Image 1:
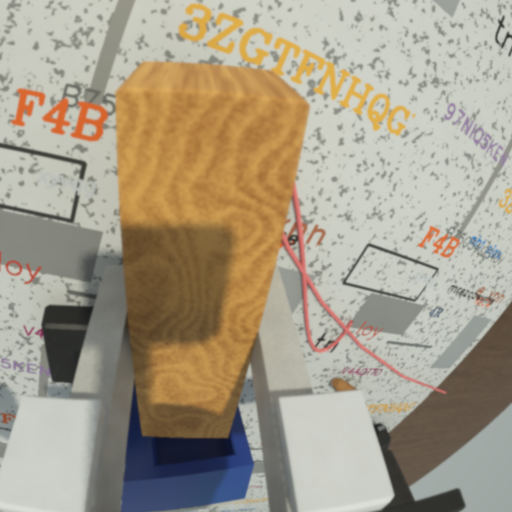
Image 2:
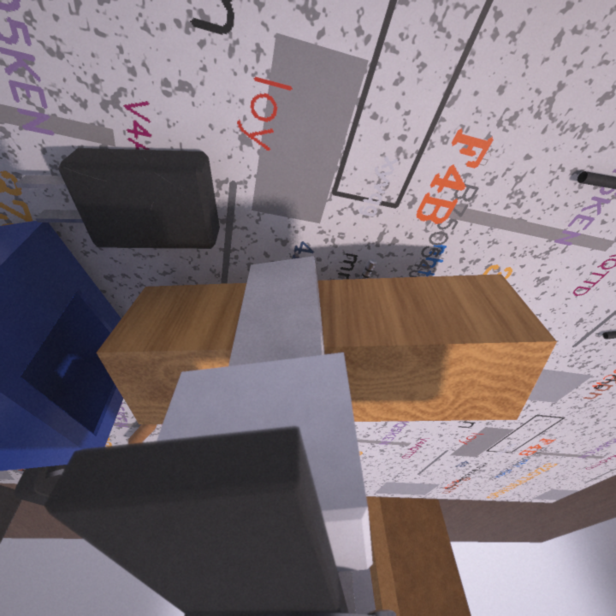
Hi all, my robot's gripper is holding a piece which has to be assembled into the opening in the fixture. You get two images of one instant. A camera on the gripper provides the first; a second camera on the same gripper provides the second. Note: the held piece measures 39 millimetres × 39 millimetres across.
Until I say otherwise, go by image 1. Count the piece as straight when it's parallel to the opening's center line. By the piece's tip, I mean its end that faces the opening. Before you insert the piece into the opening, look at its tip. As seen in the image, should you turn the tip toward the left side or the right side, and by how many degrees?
The right side, 5 degrees
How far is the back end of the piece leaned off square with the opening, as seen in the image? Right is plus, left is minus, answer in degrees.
5°
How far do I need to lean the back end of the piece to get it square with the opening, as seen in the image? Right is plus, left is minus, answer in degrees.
-5°
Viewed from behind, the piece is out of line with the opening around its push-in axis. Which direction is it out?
Clockwise
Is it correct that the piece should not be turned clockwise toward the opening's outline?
Yes
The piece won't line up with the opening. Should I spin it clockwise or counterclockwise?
Spin it 8° counterclockwise.
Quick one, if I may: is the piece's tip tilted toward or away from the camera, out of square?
Away
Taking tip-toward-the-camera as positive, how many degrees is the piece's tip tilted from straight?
-3 degrees
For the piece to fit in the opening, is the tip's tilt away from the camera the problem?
Yes
